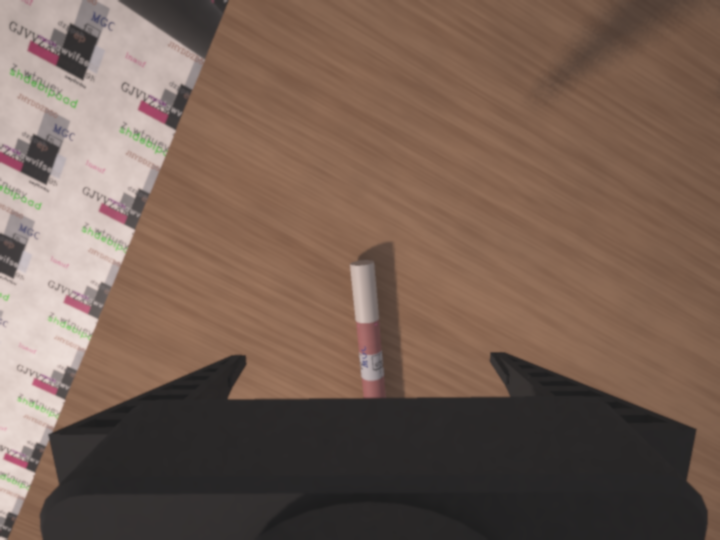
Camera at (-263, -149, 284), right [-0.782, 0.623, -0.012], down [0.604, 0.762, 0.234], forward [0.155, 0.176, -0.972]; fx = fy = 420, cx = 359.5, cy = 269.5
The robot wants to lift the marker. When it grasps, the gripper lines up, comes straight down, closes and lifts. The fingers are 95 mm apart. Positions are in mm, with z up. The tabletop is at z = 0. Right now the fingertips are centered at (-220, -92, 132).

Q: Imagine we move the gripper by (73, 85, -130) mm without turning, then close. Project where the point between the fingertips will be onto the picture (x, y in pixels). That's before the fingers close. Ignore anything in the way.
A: (360, 420)

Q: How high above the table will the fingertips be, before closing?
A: 2 mm

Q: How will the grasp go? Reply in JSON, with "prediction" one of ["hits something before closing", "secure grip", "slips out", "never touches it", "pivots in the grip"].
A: {"prediction": "secure grip"}

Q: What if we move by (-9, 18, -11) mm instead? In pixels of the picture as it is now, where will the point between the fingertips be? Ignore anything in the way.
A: (410, 366)

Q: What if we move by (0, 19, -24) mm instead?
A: (393, 365)

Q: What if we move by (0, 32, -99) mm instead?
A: (397, 326)

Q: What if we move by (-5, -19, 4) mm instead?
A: (347, 317)

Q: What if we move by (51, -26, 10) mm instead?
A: (218, 398)

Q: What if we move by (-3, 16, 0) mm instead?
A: (398, 382)

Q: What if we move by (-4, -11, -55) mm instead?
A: (359, 291)

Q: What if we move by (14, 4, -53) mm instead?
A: (350, 333)
